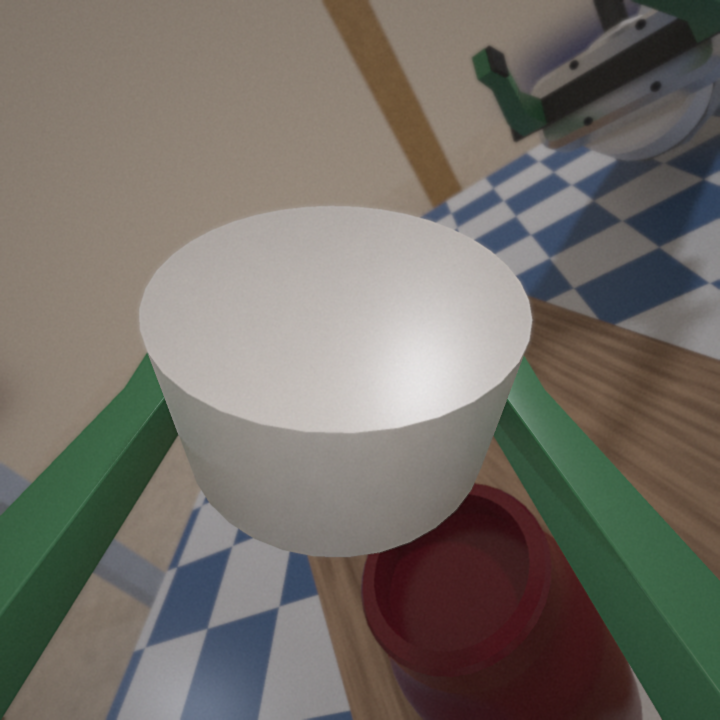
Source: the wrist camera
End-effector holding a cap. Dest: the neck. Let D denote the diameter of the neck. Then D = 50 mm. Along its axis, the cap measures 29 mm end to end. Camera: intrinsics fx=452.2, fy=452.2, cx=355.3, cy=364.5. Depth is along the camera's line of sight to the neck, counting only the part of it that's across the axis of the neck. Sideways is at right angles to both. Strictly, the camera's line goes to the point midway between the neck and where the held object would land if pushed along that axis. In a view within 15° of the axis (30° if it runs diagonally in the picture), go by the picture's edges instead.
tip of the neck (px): x=446, y=562
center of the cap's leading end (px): x=338, y=414
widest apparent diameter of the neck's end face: 194 px
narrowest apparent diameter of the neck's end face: 173 px
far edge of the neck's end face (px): x=404, y=504
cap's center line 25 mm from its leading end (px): x=338, y=308
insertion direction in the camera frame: [0.48, 0.74, 0.48]
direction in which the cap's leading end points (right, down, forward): [-0.03, 0.73, 0.68]

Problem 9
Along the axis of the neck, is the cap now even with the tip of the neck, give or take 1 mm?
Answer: no
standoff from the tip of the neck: 55.4 mm
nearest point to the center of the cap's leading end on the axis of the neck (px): x=336, y=410
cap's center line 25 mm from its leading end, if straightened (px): x=262, y=311
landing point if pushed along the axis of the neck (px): x=448, y=566

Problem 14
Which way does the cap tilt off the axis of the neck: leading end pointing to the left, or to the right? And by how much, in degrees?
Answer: left, 23°

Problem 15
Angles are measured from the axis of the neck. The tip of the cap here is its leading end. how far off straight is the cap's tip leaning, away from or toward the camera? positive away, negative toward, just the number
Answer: +23°

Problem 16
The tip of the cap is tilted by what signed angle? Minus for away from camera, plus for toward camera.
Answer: -23°

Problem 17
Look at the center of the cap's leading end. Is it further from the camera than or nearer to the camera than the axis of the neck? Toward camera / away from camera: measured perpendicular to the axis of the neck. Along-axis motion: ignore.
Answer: nearer

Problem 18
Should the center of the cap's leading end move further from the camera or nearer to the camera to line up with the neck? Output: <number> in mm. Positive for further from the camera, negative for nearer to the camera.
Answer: 1.4
